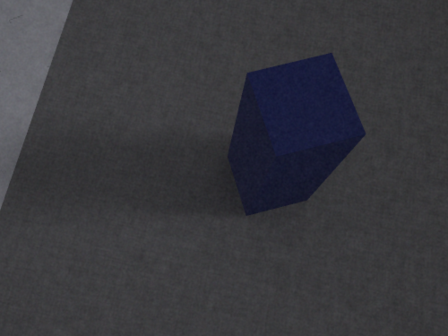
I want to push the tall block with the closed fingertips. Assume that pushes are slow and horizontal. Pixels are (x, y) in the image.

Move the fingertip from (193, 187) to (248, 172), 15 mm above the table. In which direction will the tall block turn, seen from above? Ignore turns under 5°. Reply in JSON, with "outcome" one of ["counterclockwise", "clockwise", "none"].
{"outcome": "none"}
